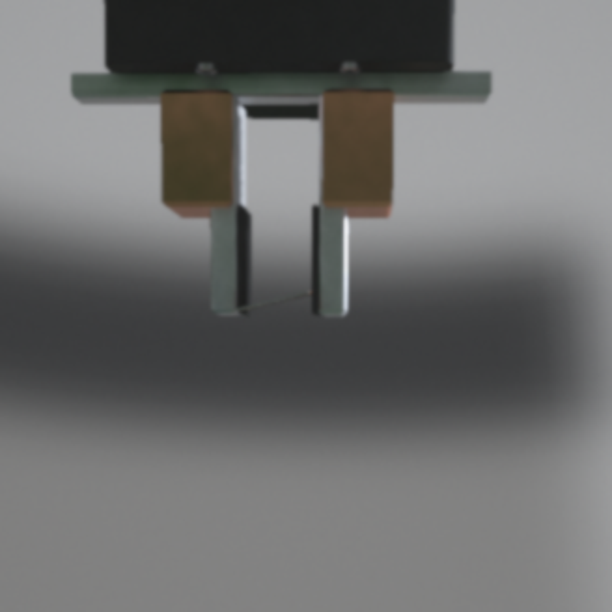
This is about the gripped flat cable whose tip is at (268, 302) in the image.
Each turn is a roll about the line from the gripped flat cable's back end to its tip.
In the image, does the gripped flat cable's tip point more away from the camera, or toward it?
Toward
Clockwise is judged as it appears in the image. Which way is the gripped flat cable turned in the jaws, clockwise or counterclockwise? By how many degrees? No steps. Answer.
Counterclockwise, 14 degrees
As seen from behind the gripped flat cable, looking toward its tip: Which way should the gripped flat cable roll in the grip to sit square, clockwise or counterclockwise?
Counterclockwise
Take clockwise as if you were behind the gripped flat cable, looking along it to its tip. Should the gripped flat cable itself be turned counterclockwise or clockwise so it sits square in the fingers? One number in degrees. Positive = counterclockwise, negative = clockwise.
14
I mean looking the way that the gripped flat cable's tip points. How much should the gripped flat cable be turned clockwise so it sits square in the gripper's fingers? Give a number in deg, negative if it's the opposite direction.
-14
